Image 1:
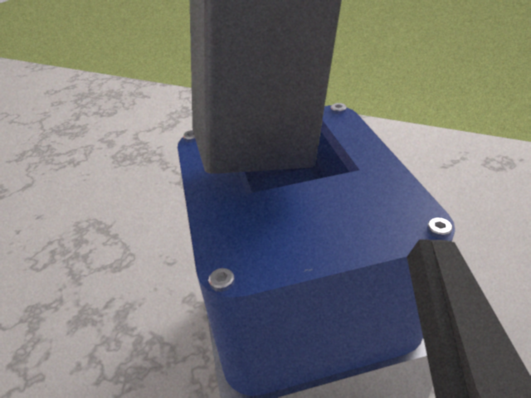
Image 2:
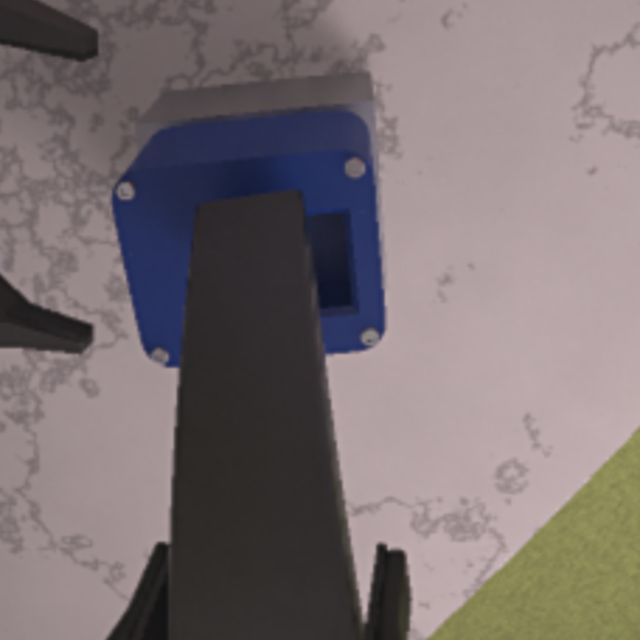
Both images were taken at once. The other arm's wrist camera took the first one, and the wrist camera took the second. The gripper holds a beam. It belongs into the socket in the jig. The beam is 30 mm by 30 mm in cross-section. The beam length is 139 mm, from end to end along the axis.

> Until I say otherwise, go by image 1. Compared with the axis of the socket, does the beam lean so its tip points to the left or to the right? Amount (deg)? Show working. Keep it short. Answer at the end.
Tip at (250, 144)
30 mm back along its center line: (257, 35)
If it were straight, that would be at (238, 38)
The difference has a component of 18.7 px to the right
At about 4.09 px/mm, that's 18.7 / 4.09 = 4.6 mm
Its tail end leans asin(4.6 / 30) = 9° that way, so its tip points to the left
Answer: 9° left
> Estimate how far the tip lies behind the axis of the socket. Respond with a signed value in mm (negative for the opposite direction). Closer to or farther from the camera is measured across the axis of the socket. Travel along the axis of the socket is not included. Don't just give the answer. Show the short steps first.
Image 1: tip at (250, 144), socket at (287, 151)
Image 2: tip at (256, 242), socket at (296, 267)
Let g be the gap along the axis, d the offset away from image 1's camera, and s the offset to the right in image 1
s ≈ -11.2 mm
In image 1 it looks 2.4 mm out along the axis: 0.84 g + 0.54 d + 0.03 s = 2.4
In image 2 it looks -11.9 mm across the axis (right is positive): 1.0 d + 0.01 s = -11.9
Solving: g = 10.8 mm, d = -11.8 mm
Answer: -11.8
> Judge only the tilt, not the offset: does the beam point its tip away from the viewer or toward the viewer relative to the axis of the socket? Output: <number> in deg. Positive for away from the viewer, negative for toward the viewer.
-6
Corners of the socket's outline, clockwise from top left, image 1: (232, 136), (317, 120), (351, 167), (251, 188)
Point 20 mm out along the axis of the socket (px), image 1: (285, 94)
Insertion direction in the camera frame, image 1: [0.07, 0.77, 0.63]
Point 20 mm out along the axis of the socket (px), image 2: (293, 297)
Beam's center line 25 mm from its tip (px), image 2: (257, 295)
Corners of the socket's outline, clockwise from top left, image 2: (238, 223), (343, 213), (352, 308), (253, 317)
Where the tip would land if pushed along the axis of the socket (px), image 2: (260, 228)
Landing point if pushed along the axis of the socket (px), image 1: (253, 175)
